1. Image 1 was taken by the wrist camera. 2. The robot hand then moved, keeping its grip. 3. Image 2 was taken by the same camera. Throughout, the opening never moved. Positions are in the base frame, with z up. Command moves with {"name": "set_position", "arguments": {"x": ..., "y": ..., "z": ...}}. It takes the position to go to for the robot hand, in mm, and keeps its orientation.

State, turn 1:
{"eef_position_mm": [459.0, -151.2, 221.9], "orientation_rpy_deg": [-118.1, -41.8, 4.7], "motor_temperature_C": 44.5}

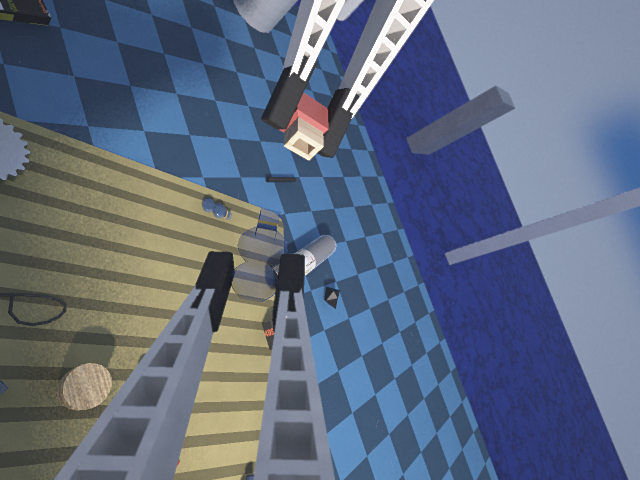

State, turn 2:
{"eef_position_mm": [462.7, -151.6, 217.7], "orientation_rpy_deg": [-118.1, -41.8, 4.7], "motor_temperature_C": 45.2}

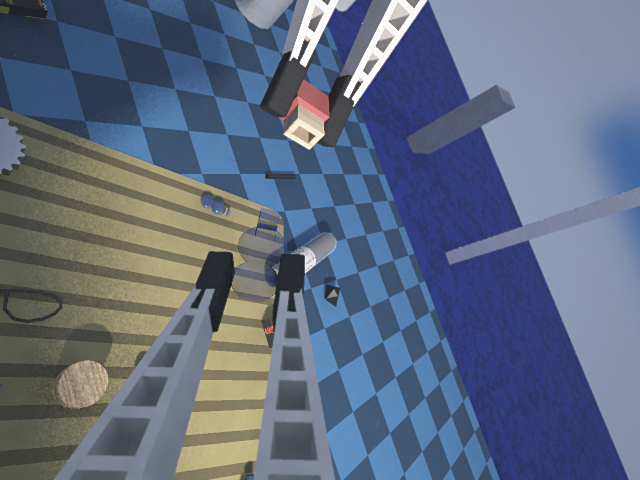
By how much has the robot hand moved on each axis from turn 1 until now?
[3.7, -0.4, -4.2]
